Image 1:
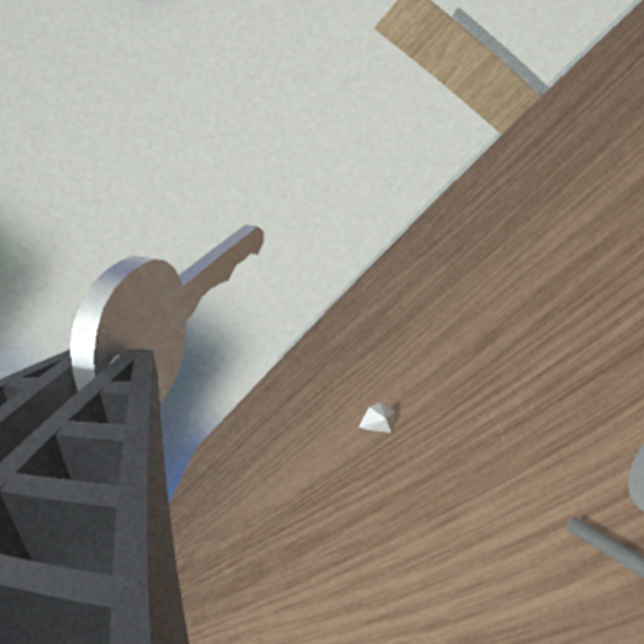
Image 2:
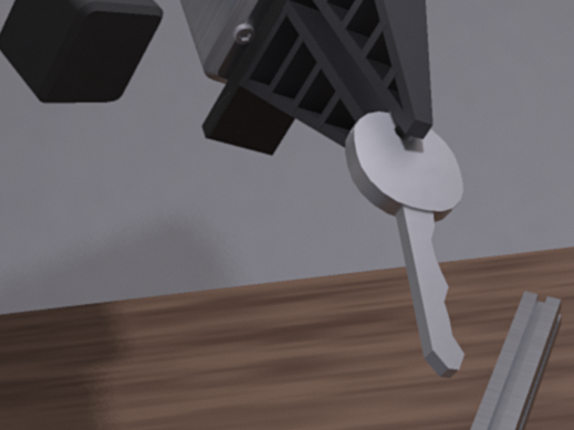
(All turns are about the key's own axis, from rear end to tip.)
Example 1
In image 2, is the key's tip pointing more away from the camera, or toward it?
toward

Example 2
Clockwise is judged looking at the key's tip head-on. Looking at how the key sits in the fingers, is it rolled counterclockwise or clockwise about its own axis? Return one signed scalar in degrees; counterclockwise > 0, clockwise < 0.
5
